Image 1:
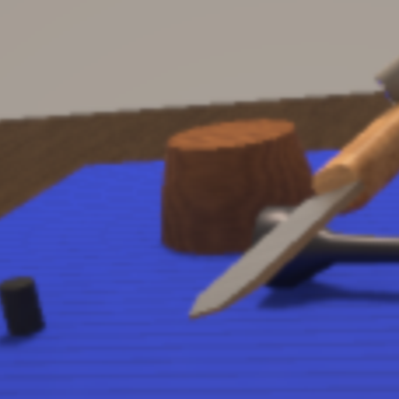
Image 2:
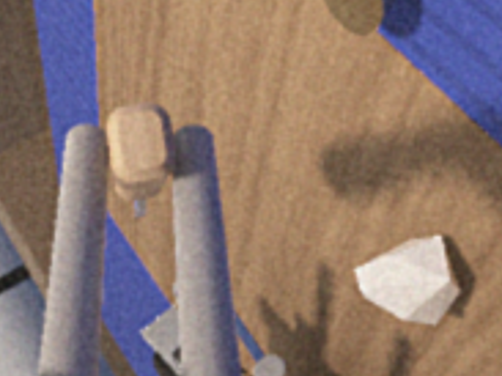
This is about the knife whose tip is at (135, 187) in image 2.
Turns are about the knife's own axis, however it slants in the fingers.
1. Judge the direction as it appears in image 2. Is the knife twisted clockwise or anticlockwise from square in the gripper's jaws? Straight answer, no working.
anticlockwise

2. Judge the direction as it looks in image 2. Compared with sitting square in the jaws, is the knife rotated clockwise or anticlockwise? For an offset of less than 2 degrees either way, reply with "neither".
anticlockwise

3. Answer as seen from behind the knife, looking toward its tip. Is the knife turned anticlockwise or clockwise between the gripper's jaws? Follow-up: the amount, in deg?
anticlockwise, 8 degrees

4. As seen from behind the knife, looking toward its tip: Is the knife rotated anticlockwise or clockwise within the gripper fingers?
anticlockwise
